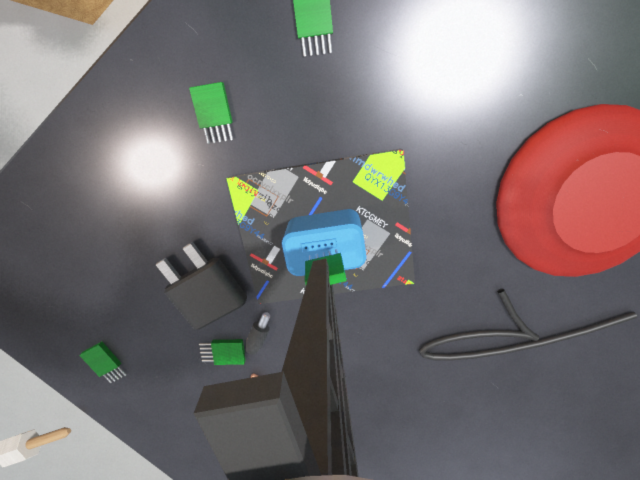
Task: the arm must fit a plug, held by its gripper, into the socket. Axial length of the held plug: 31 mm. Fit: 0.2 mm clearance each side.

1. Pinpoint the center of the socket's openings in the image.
(318, 246)

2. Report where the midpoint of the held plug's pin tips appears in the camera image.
(323, 253)

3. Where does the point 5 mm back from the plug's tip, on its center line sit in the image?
(323, 257)

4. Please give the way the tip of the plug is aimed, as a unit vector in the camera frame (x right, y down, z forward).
[-0.03, -0.38, 0.92]

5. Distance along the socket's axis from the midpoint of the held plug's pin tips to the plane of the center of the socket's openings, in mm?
6.5 mm

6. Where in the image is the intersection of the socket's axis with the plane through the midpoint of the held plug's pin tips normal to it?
(318, 250)

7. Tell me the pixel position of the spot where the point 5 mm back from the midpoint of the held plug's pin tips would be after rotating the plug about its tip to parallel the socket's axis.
(323, 256)

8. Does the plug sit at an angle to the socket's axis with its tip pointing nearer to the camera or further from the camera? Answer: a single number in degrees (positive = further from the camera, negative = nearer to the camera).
-1.7

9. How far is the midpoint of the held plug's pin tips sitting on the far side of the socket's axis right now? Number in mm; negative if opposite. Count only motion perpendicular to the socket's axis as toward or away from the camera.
1.3

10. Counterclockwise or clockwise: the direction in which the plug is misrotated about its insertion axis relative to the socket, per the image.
counterclockwise

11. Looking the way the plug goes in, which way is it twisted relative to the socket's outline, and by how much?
Counterclockwise, 4.4°

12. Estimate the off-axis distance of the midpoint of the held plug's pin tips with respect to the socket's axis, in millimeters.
2.9 mm
